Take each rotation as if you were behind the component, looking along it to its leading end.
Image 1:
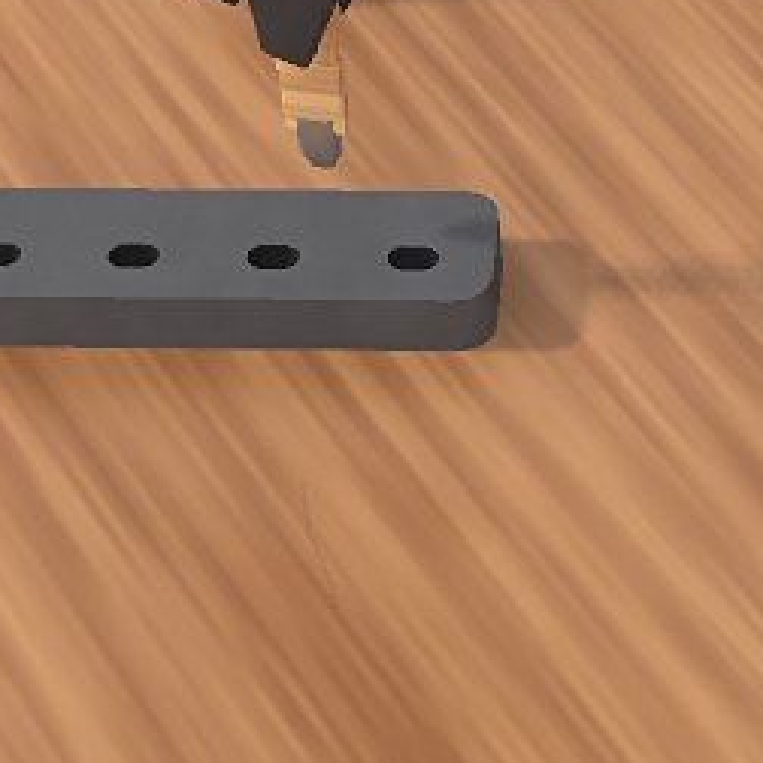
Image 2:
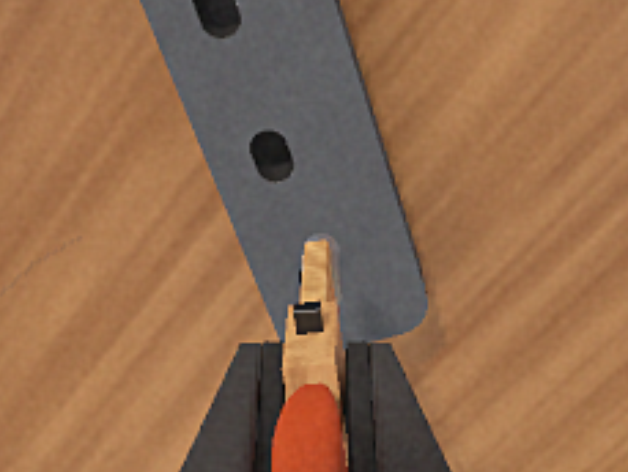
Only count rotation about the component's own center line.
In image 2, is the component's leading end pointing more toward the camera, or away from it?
away

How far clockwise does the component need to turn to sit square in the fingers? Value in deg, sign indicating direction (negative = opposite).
8

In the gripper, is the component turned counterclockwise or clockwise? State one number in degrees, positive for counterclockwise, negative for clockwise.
8
